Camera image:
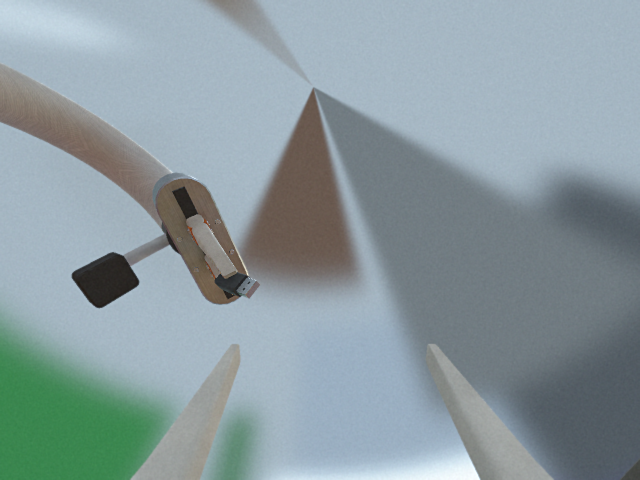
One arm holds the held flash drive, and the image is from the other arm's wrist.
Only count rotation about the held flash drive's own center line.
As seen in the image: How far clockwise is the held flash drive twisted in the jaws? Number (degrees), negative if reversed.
-17.3
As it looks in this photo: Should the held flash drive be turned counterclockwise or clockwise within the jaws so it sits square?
clockwise
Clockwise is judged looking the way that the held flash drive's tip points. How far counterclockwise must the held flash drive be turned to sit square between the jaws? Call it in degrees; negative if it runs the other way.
17.3
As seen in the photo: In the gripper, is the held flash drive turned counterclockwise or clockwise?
counterclockwise
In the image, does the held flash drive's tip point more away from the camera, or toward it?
toward
